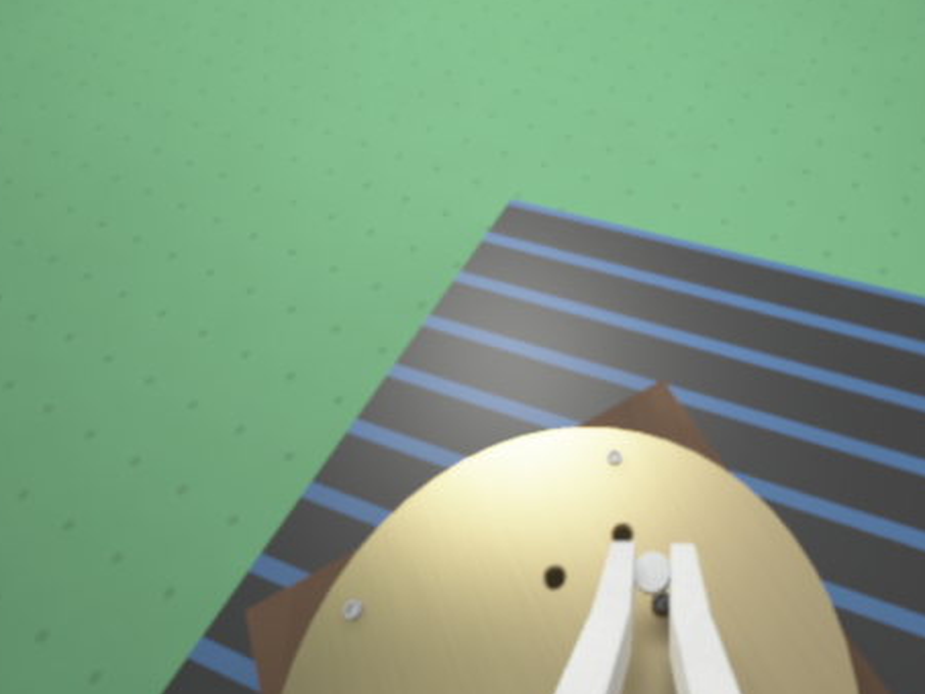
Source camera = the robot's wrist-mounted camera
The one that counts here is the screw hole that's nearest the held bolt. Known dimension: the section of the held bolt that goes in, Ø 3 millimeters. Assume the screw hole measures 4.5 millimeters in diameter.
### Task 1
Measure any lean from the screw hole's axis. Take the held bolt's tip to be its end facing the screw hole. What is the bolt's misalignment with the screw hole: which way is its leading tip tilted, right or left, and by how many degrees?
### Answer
Right, 4 degrees
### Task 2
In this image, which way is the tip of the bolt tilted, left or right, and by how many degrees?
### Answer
Right, 4 degrees
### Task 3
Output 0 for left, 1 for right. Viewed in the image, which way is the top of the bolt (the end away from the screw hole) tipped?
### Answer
0
